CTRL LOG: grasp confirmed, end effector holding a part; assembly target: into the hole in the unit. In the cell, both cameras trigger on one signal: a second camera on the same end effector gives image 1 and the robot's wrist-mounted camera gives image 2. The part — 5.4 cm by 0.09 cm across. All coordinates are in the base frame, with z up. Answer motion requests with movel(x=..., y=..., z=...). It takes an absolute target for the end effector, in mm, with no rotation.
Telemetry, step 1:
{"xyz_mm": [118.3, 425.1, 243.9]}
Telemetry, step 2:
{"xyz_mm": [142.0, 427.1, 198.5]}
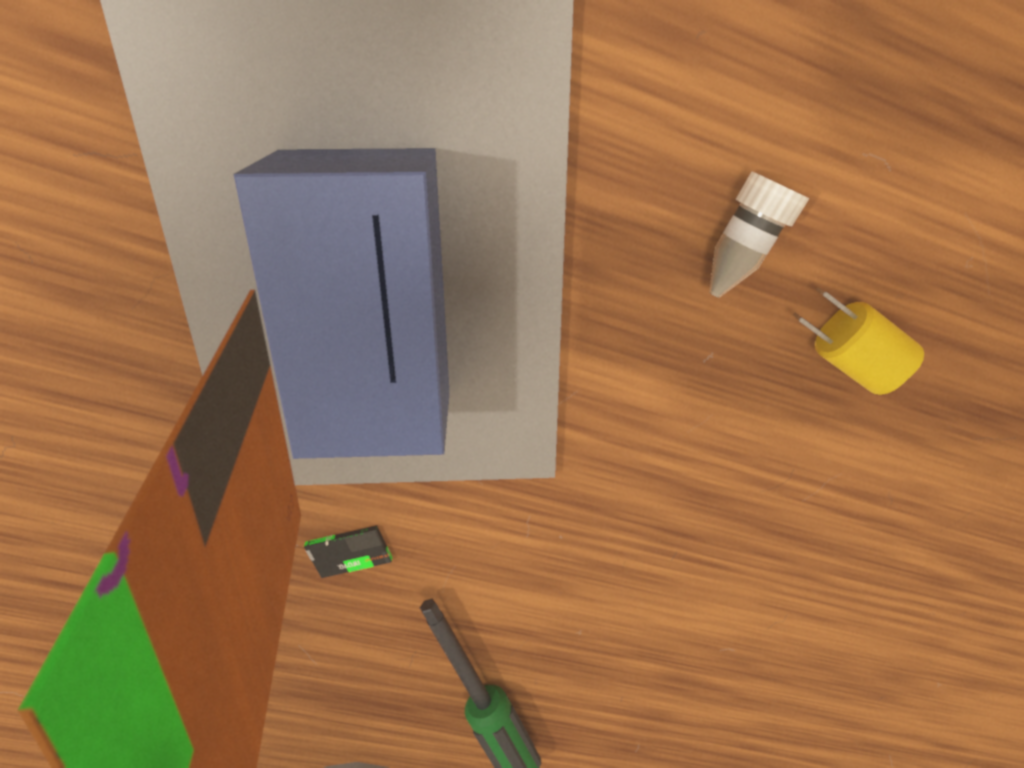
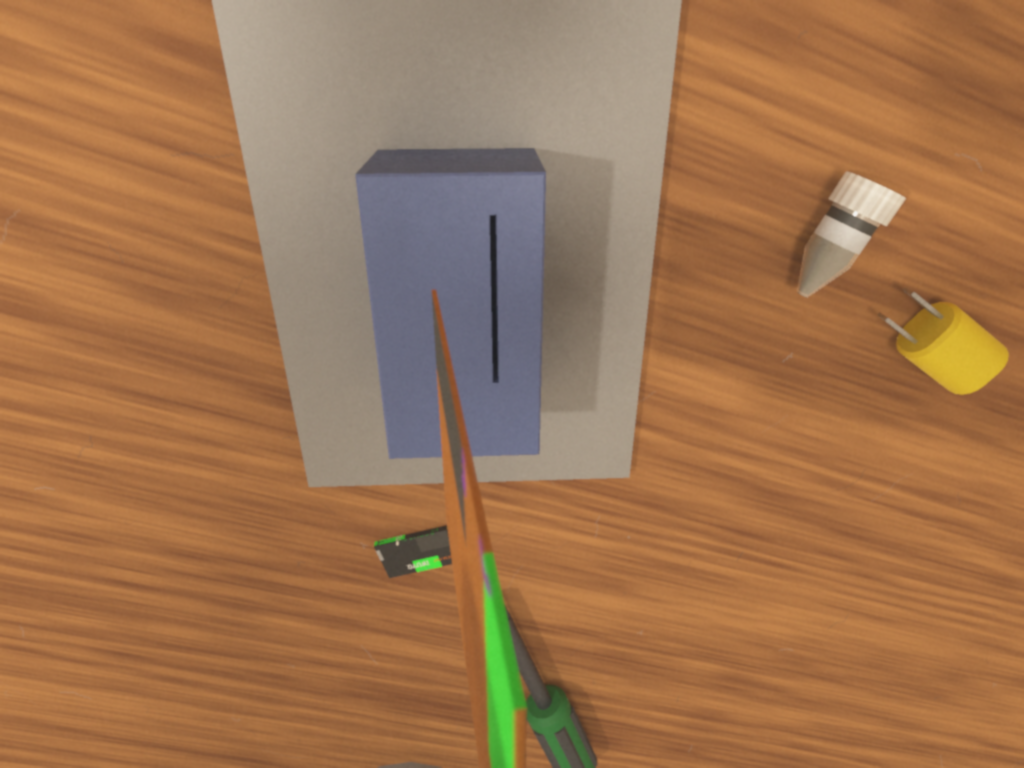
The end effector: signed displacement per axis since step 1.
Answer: [23.7, 2.0, -45.4]

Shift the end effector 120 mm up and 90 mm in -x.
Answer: movel(x=52.0, y=427.1, z=318.5)
